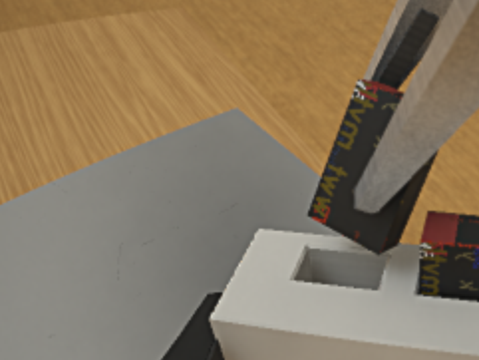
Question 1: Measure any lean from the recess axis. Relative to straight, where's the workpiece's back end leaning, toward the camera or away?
It's leaning away from the camera.
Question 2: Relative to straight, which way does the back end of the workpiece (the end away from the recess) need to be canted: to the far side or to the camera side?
Camera side
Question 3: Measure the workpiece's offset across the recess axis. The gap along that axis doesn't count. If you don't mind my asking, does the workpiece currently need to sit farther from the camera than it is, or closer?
closer
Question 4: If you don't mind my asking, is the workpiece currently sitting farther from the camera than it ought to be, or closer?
farther
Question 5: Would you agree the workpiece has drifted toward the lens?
No
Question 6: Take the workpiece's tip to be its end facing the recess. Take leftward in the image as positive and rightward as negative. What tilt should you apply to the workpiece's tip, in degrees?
-25°
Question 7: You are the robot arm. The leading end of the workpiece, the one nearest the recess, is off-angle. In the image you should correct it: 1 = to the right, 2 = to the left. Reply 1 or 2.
1
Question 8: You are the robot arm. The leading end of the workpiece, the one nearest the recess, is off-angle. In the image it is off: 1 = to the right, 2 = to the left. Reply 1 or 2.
2
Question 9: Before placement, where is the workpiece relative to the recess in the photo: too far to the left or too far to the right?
It's too far to the right.
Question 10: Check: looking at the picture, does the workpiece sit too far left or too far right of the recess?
Too far right
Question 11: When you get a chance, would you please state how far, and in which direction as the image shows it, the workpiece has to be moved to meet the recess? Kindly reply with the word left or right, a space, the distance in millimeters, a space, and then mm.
left 3 mm
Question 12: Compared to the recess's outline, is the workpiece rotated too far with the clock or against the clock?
with
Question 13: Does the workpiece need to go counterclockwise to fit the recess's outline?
Yes
